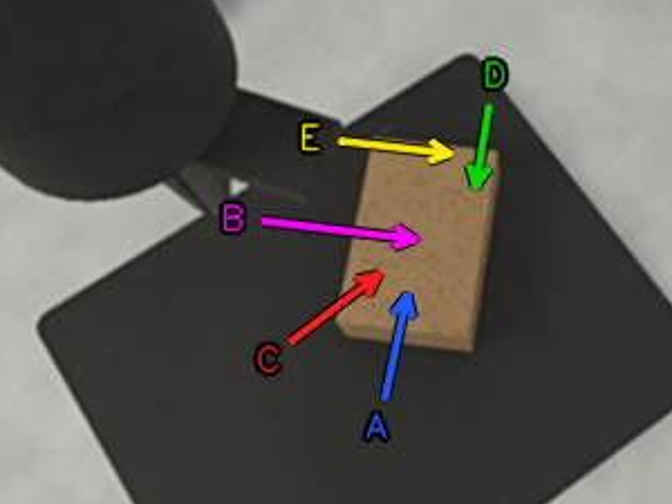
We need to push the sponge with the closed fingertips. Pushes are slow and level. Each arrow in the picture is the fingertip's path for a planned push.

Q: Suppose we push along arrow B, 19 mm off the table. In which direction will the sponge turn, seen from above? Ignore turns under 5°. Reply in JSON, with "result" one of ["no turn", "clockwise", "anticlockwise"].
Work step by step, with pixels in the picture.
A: The push goes from (264, 221) to (414, 239).
In the picture, it goes mostly right.
The center of mass is at (422, 243).
The push's line passes through the center of mass.
Pushing right, through the center of mass, slides it with almost no turn.
Answer: {"result": "no turn"}
